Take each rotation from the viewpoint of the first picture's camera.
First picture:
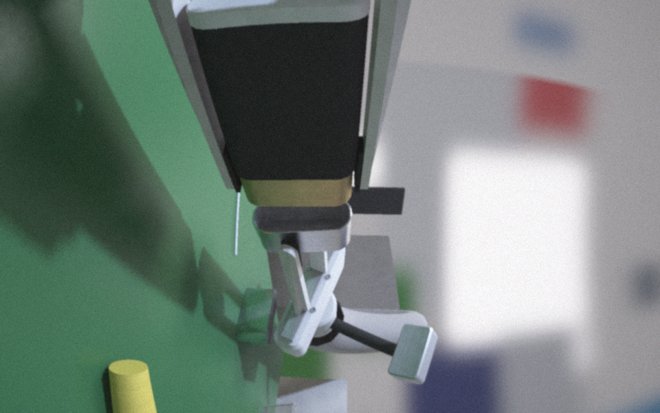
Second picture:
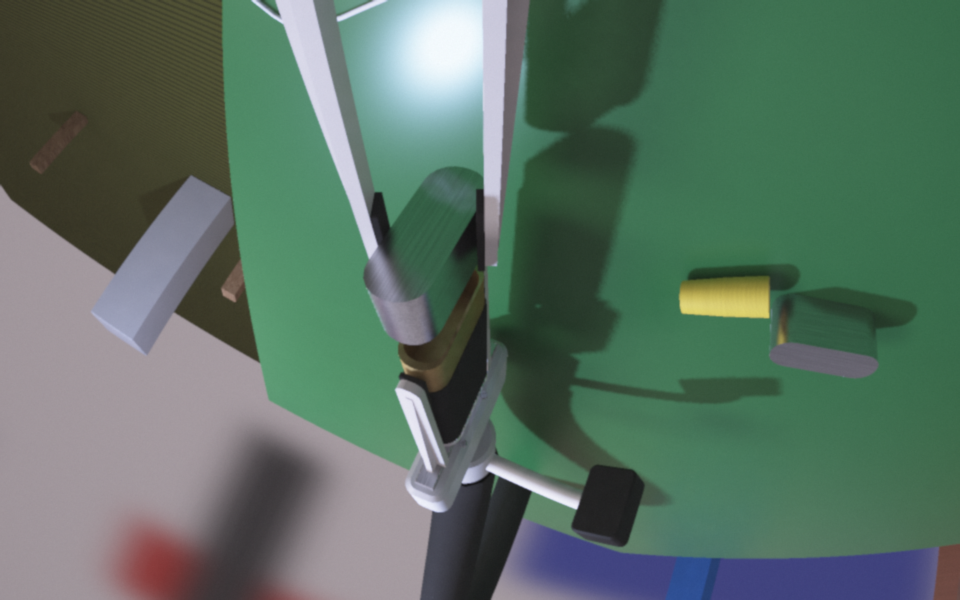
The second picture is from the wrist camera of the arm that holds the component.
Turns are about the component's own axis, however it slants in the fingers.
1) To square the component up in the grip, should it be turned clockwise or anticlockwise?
Clockwise
